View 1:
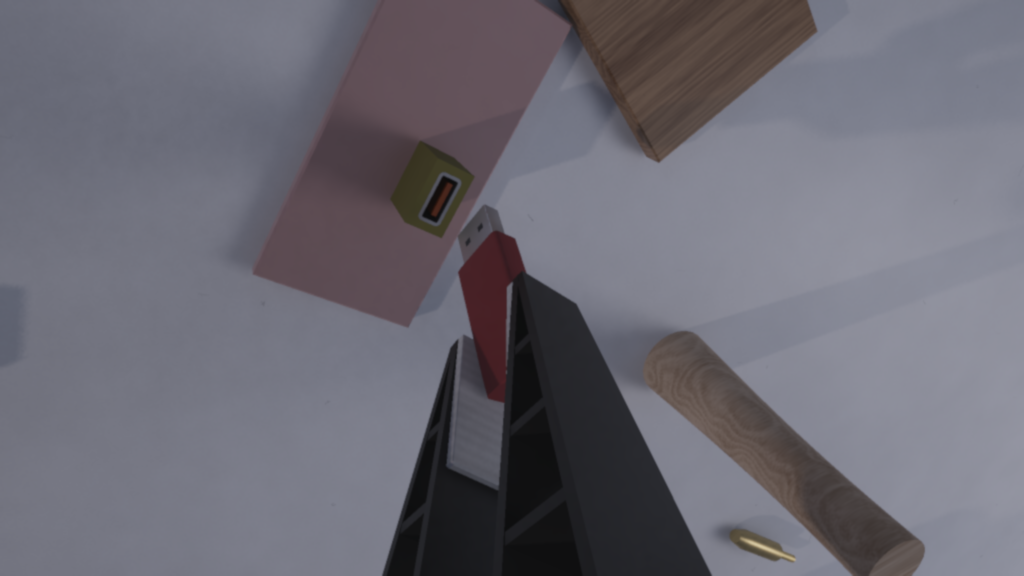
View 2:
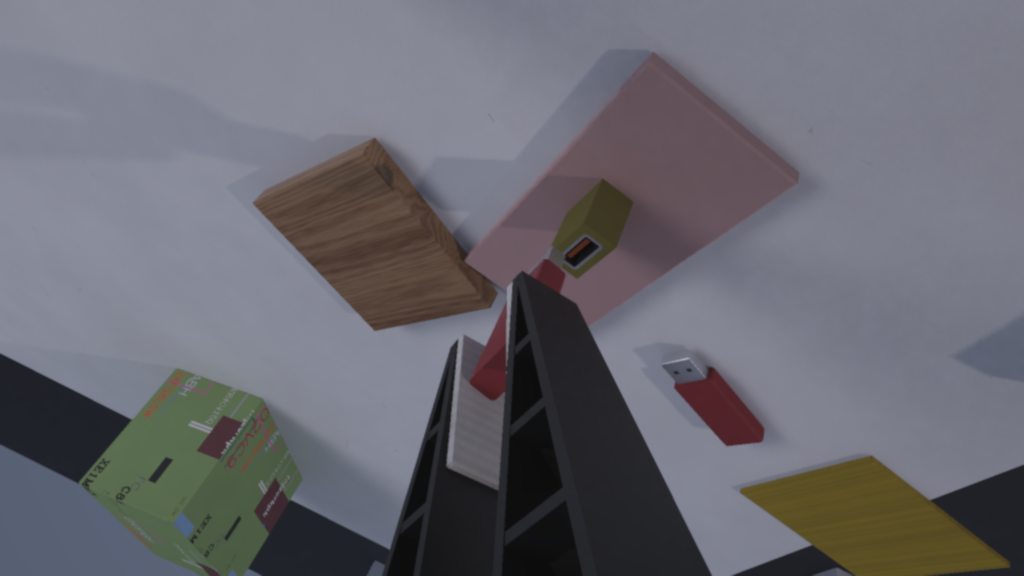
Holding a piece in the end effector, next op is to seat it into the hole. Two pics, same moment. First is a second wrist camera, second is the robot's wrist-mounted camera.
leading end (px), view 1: (477, 223)
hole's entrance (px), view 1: (439, 199)
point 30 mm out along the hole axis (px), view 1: (473, 240)
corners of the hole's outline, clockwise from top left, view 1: (442, 174), (458, 182), (437, 223), (421, 216)
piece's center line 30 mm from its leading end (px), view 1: (501, 309)
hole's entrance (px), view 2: (580, 252)
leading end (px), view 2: (545, 265)
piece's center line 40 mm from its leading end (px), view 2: (513, 345)
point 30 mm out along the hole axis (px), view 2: (546, 332)
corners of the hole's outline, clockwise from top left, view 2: (561, 257), (585, 236), (599, 246), (574, 267)
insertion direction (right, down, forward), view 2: [0.35, -0.70, 0.63]
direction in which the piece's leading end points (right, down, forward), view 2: [0.21, -0.46, 0.86]
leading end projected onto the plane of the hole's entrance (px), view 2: (558, 237)
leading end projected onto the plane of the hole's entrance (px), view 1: (464, 208)
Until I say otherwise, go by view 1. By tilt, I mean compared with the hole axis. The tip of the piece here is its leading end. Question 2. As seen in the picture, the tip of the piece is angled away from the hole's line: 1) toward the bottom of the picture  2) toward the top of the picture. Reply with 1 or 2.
2
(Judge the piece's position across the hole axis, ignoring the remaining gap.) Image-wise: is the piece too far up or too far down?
Too far down
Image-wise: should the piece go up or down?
Up
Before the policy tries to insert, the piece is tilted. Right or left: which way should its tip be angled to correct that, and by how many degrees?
Left, 7 degrees
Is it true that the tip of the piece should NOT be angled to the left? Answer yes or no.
no
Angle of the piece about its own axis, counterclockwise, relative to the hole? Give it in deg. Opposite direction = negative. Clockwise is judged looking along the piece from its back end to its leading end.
-1
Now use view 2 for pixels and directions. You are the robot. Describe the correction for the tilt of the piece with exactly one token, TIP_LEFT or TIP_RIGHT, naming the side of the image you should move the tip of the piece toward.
TIP_RIGHT
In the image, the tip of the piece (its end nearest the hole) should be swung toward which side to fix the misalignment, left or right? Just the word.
right
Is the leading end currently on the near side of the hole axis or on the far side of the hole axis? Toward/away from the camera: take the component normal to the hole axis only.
near side
